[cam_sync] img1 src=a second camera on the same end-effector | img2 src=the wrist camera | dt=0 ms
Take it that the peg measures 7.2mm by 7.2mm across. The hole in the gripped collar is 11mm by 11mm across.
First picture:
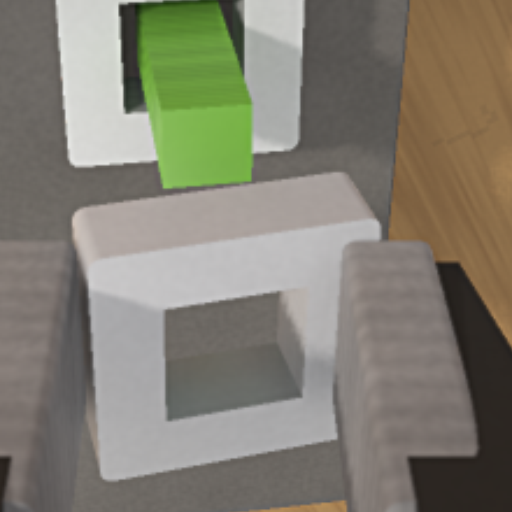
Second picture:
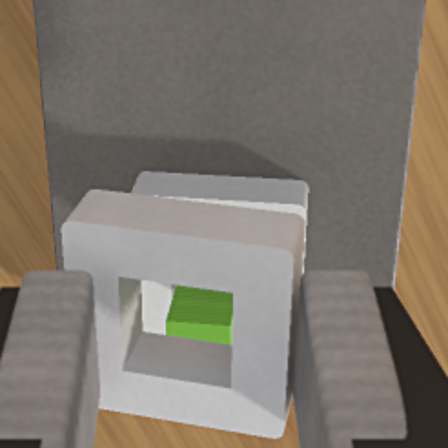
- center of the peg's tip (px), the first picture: (207, 147)
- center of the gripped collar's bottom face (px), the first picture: (213, 300)
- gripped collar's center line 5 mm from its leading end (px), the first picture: (229, 339)
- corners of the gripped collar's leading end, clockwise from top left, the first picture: (70, 206), (349, 167), (333, 379), (86, 423)
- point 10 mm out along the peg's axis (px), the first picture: (226, 219)
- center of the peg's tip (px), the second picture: (198, 350)
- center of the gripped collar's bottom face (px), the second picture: (193, 294)
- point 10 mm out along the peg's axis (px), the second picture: (184, 407)
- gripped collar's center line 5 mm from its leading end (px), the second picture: (180, 322)
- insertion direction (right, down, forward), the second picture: [0.14, -0.48, 0.87]
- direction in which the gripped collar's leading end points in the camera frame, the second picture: [0.25, -0.48, 0.84]
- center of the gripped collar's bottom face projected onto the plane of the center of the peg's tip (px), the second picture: (201, 266)
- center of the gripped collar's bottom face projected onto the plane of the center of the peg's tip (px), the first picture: (203, 258)
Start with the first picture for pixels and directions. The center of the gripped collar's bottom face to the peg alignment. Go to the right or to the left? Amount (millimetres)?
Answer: 2.5 mm right
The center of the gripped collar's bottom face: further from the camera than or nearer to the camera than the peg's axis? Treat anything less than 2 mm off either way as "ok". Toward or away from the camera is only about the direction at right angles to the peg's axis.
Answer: further
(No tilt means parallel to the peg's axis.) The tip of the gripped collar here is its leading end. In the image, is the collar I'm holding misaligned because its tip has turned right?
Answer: No
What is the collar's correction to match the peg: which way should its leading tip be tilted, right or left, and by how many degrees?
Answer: Right, 6 degrees
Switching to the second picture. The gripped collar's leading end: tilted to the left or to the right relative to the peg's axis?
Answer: right
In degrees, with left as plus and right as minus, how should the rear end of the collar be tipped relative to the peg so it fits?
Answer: -6°
